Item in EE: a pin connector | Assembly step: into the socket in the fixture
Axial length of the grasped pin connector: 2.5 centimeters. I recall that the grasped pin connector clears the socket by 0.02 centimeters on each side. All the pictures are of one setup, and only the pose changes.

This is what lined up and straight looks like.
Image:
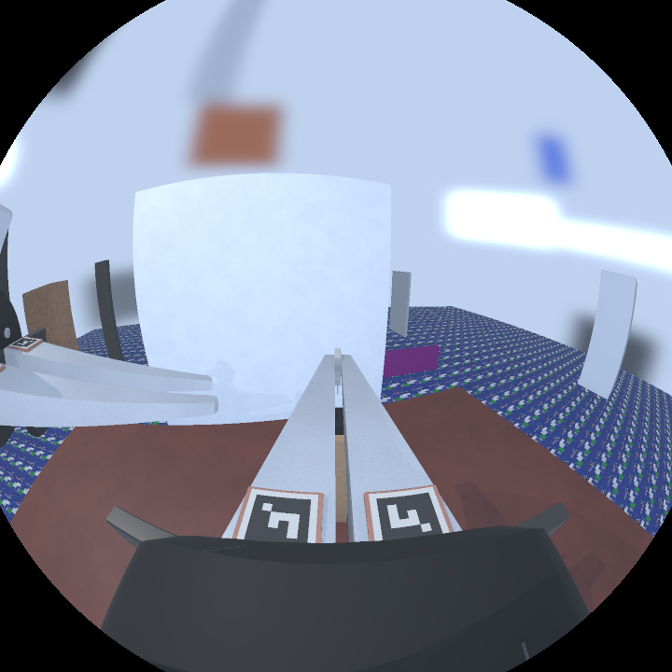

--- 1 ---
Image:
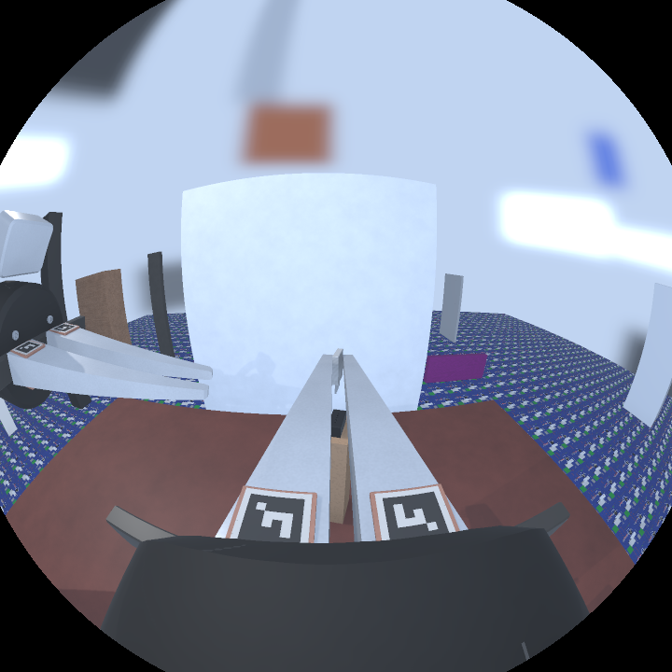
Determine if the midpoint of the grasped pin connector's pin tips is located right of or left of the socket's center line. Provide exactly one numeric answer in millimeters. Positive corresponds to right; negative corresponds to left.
0
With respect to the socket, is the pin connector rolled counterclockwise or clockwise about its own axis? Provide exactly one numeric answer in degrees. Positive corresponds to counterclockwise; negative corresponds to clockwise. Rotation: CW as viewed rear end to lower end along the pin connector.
0.0
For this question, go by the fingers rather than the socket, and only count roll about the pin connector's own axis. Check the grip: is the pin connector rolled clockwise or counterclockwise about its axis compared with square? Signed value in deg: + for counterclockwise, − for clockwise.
-13.2
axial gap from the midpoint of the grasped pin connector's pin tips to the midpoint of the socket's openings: 22 mm

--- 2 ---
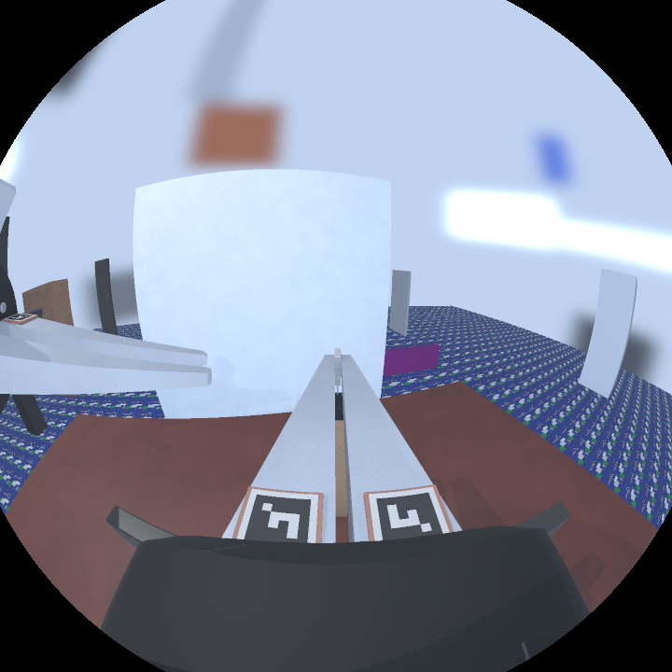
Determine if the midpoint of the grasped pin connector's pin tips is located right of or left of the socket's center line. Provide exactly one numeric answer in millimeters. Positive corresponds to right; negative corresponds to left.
0
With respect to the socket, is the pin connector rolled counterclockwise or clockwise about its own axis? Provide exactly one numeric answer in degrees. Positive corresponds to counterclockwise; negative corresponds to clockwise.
0.0
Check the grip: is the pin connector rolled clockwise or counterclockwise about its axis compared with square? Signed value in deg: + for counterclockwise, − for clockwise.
0.0
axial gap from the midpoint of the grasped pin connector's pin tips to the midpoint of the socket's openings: 8 mm

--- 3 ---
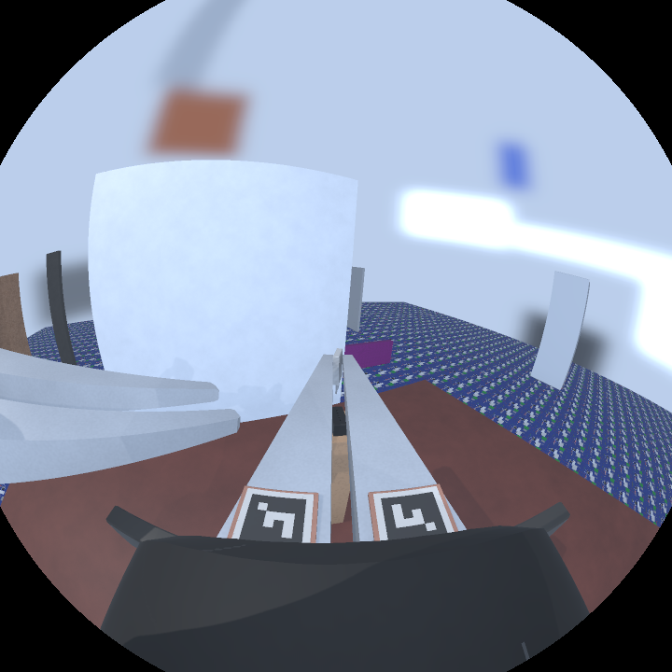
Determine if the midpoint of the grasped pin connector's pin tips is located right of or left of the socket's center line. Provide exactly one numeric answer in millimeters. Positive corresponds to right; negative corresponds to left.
-2
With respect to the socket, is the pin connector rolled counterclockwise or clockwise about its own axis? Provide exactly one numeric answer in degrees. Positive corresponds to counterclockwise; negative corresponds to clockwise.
-21.7
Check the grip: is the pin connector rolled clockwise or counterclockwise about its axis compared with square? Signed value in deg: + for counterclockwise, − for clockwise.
-9.9
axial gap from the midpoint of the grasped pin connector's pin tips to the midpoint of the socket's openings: 15 mm

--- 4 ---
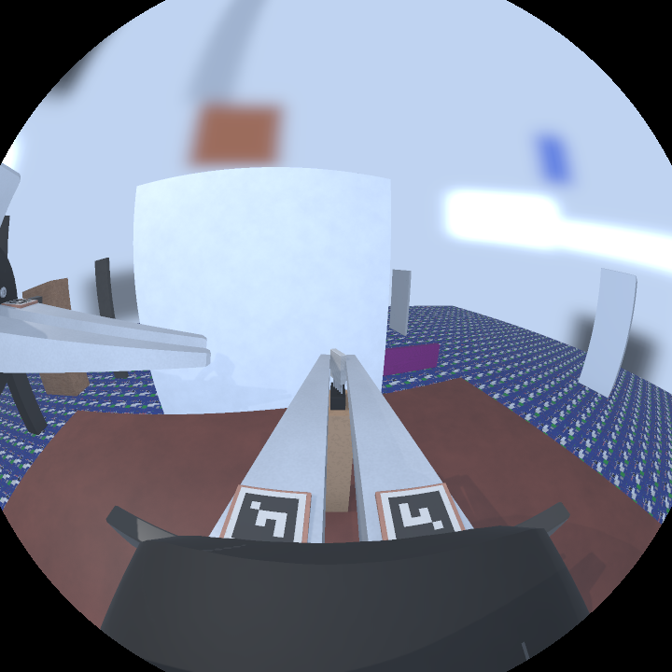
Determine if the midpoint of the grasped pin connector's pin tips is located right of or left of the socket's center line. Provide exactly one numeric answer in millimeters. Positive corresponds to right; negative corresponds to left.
0
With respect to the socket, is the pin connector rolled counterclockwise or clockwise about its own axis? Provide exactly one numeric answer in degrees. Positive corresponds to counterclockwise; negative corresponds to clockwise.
25.9
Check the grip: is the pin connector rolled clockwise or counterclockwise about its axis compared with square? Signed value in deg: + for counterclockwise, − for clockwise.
25.9
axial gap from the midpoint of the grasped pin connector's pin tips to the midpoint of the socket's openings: 1 mm

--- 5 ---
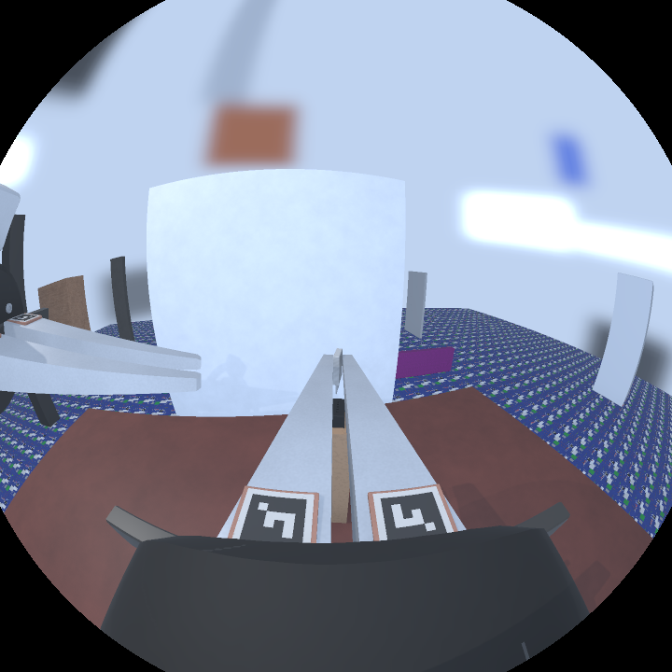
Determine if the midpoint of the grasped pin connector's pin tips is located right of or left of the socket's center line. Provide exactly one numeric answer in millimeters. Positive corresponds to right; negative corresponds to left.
0
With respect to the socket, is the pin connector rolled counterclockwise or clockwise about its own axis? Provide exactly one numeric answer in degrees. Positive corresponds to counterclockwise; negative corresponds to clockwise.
-5.1
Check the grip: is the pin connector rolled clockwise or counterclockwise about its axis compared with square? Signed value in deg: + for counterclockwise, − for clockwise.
-9.1
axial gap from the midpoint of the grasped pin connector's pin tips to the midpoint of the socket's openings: 9 mm

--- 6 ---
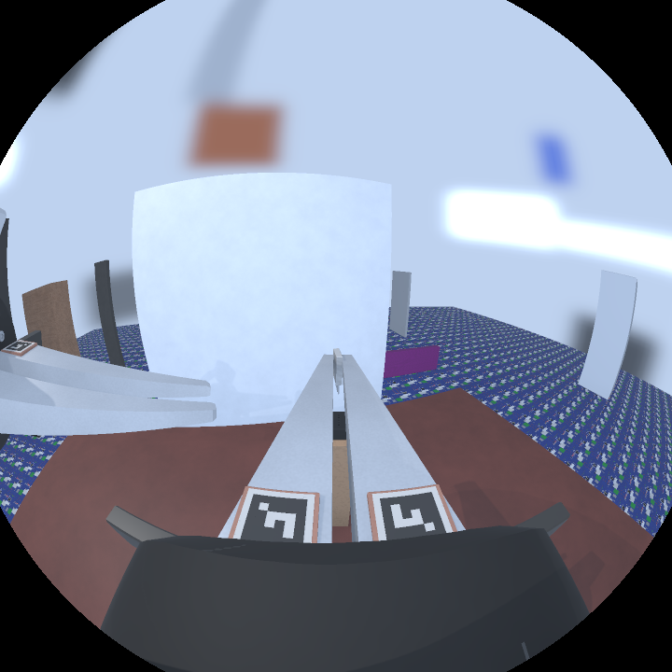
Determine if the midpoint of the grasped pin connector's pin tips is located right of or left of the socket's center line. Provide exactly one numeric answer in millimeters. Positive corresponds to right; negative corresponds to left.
-1
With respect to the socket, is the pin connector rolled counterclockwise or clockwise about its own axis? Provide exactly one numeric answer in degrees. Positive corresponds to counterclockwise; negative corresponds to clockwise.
7.6
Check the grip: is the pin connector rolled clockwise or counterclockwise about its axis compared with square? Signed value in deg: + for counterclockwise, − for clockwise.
7.6
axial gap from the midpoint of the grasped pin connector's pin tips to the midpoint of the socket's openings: 20 mm

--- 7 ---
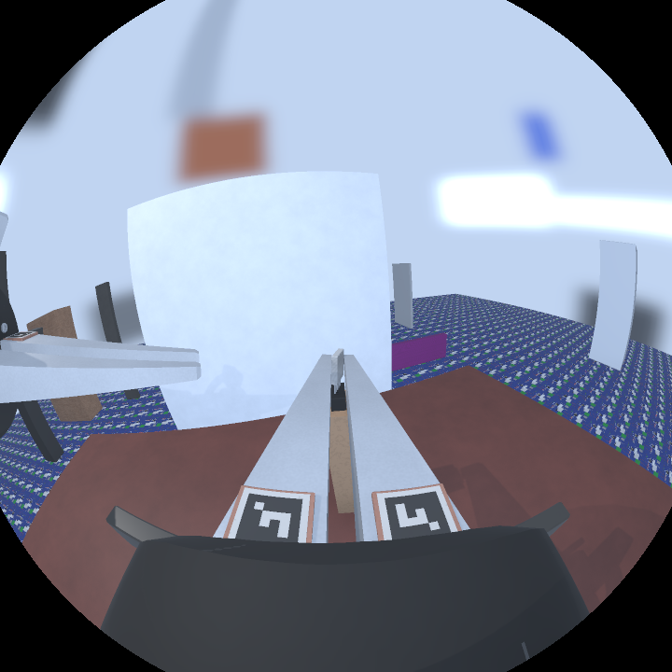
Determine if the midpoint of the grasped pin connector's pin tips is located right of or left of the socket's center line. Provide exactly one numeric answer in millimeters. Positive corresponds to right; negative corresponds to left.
0
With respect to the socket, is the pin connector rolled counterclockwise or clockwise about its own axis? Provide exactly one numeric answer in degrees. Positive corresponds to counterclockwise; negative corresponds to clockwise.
-17.1
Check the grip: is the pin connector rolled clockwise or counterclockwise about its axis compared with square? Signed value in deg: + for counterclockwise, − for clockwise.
-17.1
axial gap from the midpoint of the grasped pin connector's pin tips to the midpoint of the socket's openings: 0 mm
